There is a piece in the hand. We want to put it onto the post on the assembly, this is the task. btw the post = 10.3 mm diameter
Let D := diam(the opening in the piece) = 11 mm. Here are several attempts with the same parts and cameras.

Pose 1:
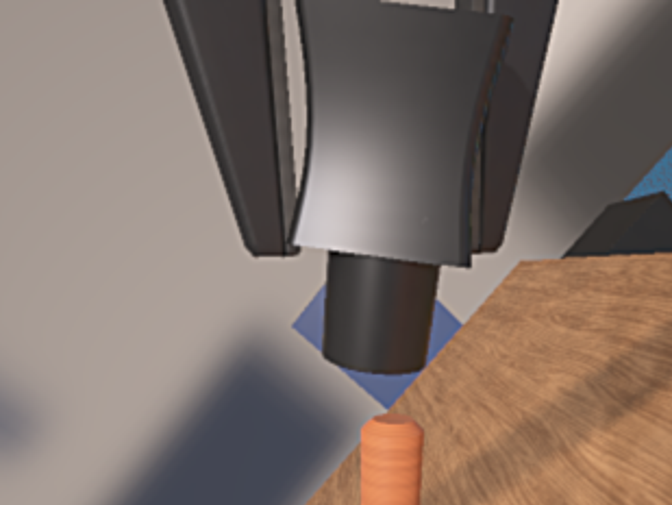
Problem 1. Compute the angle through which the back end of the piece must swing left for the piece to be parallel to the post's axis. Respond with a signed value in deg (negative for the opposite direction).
5
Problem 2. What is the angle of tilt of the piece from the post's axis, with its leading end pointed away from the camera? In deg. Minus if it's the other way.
5
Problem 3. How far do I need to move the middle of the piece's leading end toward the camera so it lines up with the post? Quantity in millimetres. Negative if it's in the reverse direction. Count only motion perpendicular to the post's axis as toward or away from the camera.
6.8
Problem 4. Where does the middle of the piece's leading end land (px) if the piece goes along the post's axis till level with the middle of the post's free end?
(373, 408)

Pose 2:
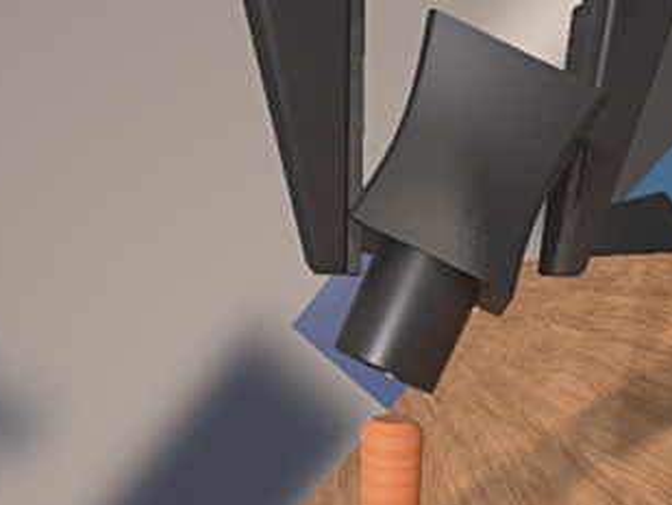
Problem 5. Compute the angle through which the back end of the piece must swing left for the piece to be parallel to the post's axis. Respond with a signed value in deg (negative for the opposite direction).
24
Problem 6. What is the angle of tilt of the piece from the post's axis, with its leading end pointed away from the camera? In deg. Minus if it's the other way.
-13
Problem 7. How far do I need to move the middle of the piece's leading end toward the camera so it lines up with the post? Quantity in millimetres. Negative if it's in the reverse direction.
1.5
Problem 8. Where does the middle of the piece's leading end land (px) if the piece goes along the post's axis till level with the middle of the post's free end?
(382, 416)

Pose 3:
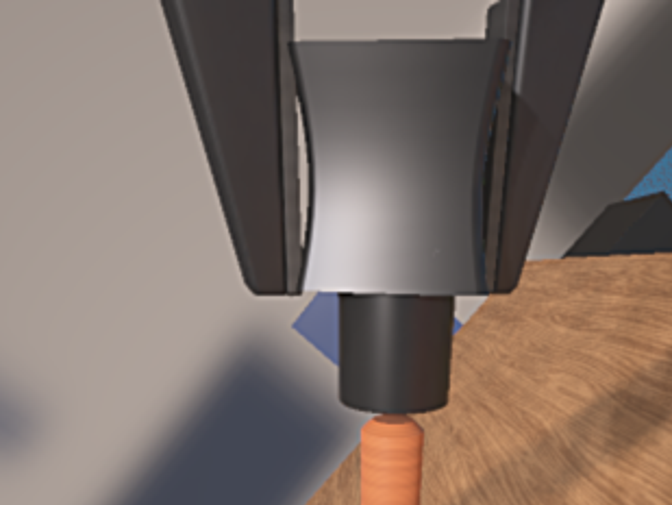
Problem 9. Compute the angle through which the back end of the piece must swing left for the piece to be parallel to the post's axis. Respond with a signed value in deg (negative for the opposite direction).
0
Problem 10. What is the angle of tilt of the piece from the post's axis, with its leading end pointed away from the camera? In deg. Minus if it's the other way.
0
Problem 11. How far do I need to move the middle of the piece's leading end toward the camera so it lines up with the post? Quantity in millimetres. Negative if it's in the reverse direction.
0.0
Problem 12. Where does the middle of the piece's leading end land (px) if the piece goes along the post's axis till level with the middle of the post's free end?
(393, 418)

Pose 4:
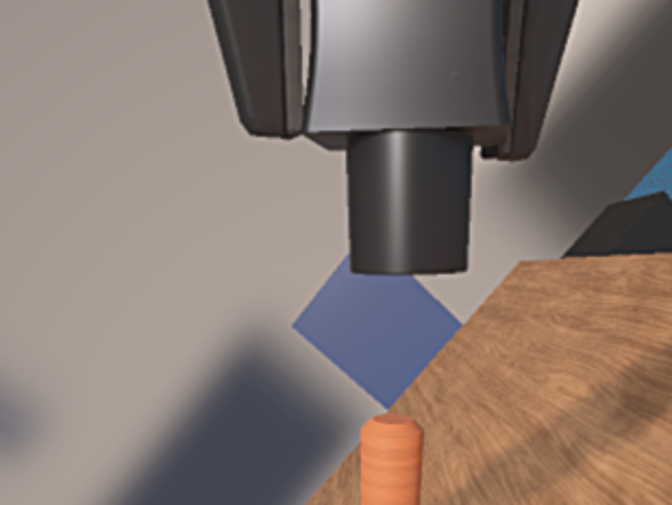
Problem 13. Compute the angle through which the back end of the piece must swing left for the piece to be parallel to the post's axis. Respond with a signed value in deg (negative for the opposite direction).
-2
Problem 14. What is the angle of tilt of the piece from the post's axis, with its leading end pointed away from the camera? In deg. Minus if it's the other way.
1
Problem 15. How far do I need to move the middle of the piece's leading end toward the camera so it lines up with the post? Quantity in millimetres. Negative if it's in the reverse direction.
1.7
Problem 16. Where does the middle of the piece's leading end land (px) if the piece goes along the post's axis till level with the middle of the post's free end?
(403, 416)
